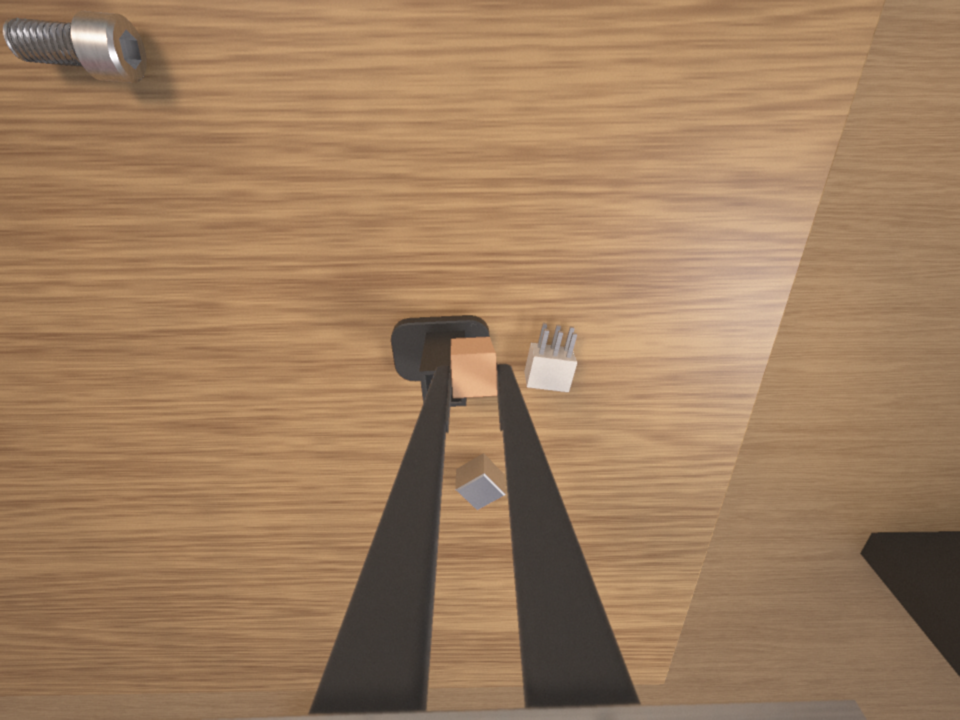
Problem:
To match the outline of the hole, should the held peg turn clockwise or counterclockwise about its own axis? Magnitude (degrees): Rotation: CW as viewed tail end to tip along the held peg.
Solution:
1 degree counterclockwise
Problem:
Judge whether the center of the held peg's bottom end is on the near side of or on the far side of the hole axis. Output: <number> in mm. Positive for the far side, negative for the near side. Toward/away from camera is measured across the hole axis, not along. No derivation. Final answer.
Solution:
-42
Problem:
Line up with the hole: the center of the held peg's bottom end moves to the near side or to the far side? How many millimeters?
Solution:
42 mm to the far side
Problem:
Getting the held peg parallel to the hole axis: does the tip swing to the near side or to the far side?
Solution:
near side
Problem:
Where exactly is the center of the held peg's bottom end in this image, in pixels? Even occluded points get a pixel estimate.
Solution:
(471, 356)
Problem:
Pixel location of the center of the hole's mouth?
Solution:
(443, 389)
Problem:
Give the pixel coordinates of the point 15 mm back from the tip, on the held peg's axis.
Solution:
(472, 365)
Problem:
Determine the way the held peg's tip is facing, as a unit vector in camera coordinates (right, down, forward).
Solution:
[-0.05, -0.23, 0.97]
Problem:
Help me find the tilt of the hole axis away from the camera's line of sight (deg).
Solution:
33
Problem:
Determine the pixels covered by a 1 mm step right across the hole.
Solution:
2.0
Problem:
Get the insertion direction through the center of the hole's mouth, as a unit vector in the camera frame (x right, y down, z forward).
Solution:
[-0.01, -0.50, 0.87]
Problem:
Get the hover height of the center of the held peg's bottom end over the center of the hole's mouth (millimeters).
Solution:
39
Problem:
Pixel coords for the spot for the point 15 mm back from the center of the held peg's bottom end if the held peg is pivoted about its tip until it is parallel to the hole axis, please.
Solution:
(471, 376)
